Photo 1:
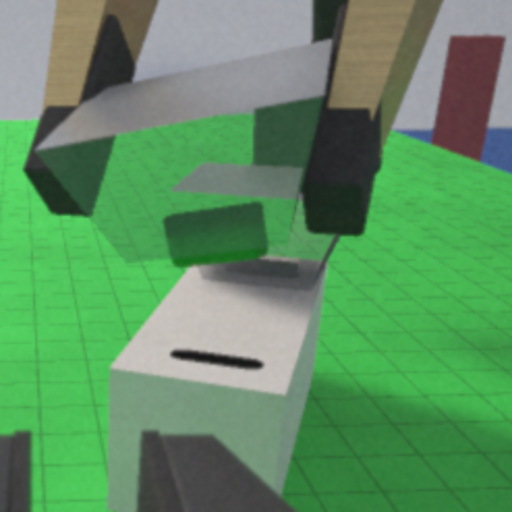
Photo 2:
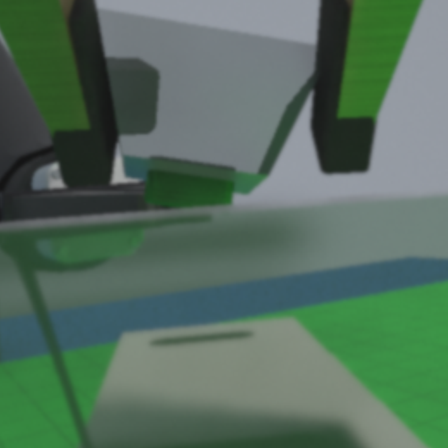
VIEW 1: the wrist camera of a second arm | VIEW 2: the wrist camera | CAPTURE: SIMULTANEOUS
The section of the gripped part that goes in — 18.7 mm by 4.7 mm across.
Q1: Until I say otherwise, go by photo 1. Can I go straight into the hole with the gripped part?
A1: Not yet. Tilt the gripped part's back end 13 degrees to the right and 7 degrees away from the viewer, pivoting on its lower end. Turn it 3 degrees clockwise, as seen from its back end. Move the gripped part 1 mm to the right and 9 mm away from the viewer. Then guide it straight in.

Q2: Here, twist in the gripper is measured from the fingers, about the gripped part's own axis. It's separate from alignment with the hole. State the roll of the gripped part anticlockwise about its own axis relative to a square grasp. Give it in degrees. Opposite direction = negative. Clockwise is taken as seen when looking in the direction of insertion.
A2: 8

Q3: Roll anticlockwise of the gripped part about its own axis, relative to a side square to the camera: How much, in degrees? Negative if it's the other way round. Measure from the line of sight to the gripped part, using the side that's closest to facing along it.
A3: -12

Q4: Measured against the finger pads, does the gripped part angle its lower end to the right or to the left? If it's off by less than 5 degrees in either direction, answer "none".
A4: Right
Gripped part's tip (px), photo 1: (219, 259)
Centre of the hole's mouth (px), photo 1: (216, 359)
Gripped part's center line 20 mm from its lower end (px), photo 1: (201, 158)
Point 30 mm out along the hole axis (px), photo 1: (226, 222)
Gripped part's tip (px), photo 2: (187, 207)
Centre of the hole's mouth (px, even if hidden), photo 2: (201, 338)
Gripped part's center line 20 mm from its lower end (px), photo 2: (199, 116)
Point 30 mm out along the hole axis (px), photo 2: (190, 183)
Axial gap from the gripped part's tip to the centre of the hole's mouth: 25 mm
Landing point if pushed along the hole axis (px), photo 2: (196, 329)
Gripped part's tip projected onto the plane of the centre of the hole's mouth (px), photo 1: (210, 376)

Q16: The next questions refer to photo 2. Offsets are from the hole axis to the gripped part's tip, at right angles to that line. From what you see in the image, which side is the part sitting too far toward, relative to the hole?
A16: The left

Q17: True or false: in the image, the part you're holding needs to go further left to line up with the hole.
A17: False
